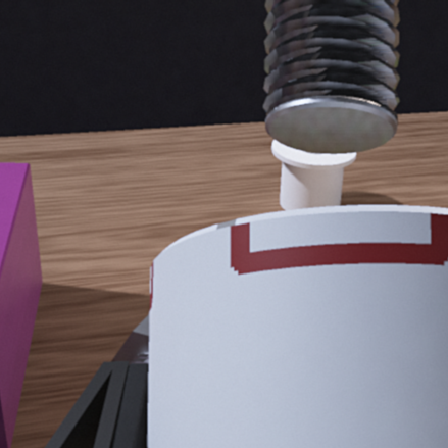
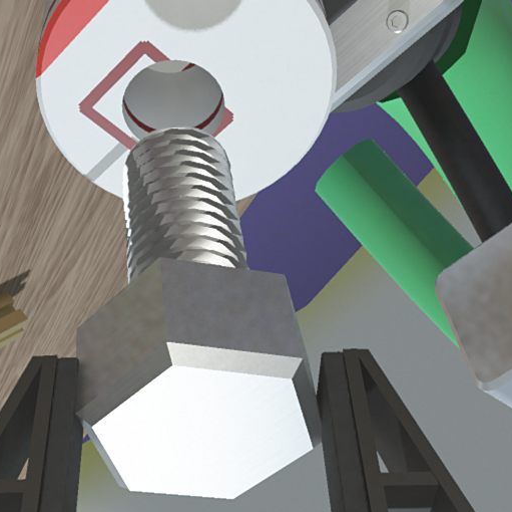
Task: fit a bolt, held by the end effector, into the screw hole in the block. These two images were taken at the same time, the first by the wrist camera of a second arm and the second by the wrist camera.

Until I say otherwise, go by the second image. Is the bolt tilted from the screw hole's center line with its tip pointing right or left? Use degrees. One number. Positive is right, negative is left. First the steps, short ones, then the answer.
Tip at [176, 169]
30 mm back along its center line: [192, 312]
If it were straight, that would be at [183, 313]
The difference has a component of 9.0 px right
At about 8.05 px/mm, that's 9.0 / 8.05 = 1.1 mm
Its back end leans asin(1.1 / 30) = 2° that way, so its tip points left
Answer: -2

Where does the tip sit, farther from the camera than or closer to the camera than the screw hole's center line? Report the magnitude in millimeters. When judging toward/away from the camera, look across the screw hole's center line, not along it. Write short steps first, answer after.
The second image: tip at [176, 169], screw hole at [173, 107]
The first image: tip at [331, 132], screw hole at [333, 270]
Let g be the gap along the axis, d the offset away from the second image's camera, and s the offset to the right in the second image
s ≈ 0.0 mm
In the second image it looks 8.8 mm out along the axis: 0.53 g + 0.85 d = 8.8
In the first image it looks 16.0 mm out along the axis: 0.97 g + 0.18 d + 0.19 s = 16.0
Solving: g = 16.5 mm, d = 0.1 mm
Answer: 0.1 mm farther
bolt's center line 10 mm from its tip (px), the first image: [332, 50]
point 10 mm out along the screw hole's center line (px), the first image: [331, 186]
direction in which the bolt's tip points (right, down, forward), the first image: [-0.01, 0.99, -0.13]
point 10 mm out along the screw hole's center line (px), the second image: [175, 143]
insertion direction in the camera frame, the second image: [-0.03, -0.74, 0.68]
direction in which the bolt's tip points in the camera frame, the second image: [-0.07, -0.73, 0.68]
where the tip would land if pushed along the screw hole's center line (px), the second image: [173, 107]
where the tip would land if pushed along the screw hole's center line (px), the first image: [333, 270]
